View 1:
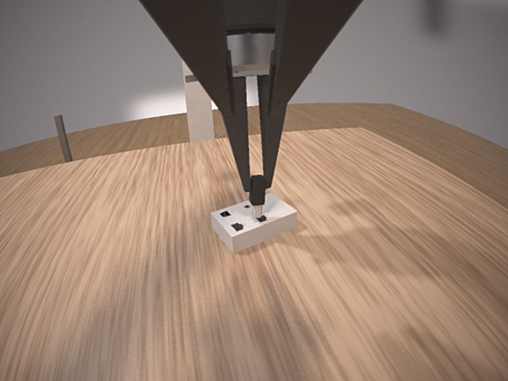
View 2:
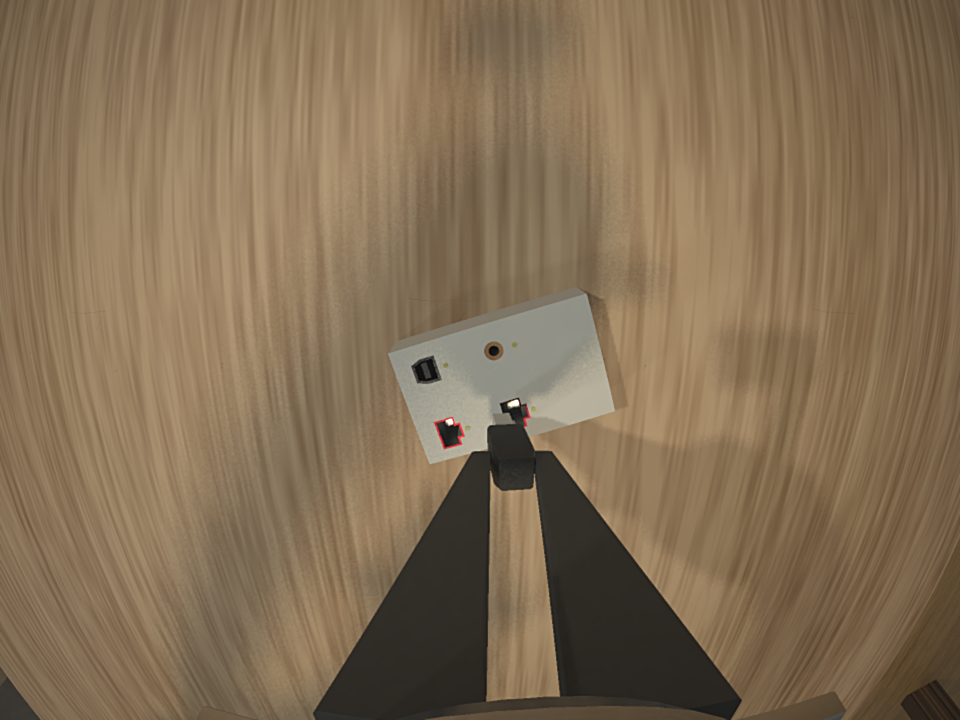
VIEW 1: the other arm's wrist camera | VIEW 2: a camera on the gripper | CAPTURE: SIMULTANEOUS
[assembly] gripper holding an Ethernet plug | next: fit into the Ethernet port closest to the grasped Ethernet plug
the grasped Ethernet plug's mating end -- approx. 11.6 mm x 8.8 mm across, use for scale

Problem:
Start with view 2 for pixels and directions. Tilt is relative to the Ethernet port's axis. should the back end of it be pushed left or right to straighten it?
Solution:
left
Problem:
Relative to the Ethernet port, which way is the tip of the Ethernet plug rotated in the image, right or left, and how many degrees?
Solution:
Left, 5 degrees
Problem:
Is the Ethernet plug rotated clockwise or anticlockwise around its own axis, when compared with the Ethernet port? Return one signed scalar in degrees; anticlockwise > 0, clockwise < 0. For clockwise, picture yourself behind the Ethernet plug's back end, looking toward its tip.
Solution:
-17
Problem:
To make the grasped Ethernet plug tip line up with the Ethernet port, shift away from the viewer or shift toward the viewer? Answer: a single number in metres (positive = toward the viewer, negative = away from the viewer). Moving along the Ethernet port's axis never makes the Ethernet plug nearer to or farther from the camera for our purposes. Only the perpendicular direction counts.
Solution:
+0.002
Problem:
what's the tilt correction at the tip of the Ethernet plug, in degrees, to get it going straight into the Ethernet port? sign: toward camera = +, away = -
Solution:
+2°
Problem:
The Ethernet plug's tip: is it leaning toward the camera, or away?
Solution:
away
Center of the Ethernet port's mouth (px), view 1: (260, 218)
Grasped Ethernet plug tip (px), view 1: (256, 215)
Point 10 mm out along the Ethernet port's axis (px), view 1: (260, 210)
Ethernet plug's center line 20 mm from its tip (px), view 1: (256, 198)
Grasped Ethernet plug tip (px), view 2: (500, 426)
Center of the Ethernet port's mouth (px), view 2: (513, 414)
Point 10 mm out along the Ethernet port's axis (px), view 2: (515, 424)
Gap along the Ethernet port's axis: 0.007 m
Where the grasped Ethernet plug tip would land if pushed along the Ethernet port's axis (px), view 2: (500, 420)
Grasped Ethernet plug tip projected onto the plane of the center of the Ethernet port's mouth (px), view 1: (256, 220)
